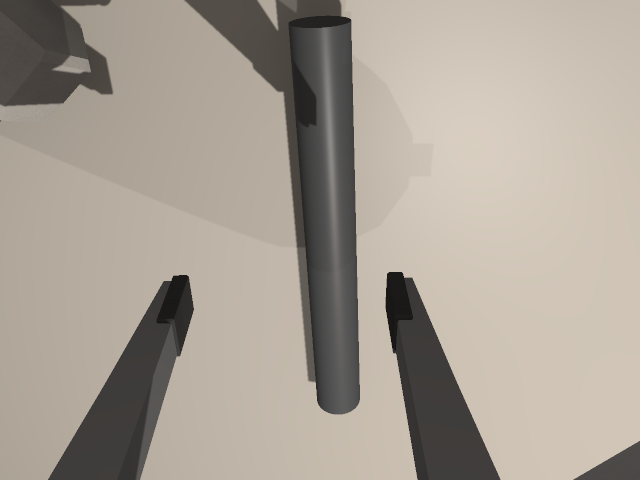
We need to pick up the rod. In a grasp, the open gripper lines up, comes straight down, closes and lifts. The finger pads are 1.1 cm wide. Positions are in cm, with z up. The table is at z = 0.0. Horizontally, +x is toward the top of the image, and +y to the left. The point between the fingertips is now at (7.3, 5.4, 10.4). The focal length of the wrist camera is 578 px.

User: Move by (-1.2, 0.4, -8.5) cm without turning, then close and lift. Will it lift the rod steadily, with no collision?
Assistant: No.

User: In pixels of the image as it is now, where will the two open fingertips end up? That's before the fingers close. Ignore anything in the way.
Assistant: (221, 203) and (356, 201)

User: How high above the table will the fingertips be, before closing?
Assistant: 1.9 cm

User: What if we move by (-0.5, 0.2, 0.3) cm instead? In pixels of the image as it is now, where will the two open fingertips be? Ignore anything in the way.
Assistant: (186, 310) and (380, 307)

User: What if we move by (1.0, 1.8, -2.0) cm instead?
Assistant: (145, 232) and (326, 229)

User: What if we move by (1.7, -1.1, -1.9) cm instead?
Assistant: (228, 215) and (415, 212)

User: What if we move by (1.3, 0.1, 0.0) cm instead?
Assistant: (182, 257) and (384, 254)
